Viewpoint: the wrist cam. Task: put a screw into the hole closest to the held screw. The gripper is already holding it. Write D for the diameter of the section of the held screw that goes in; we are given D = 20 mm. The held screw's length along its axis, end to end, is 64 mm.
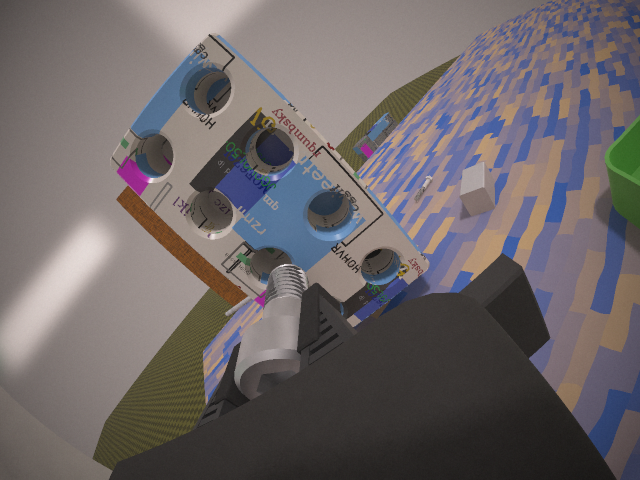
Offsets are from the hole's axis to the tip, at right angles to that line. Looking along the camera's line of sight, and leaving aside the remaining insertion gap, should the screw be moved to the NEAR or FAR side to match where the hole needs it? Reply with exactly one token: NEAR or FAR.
NEAR
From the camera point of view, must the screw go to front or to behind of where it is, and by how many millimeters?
To front, 4 mm
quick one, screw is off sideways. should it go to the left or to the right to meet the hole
to the left
